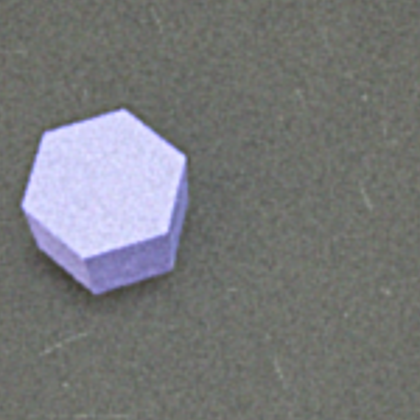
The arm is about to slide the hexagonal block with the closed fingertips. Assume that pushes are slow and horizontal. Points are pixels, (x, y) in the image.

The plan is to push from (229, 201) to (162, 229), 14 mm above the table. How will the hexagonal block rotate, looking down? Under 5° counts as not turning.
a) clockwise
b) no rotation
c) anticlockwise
a
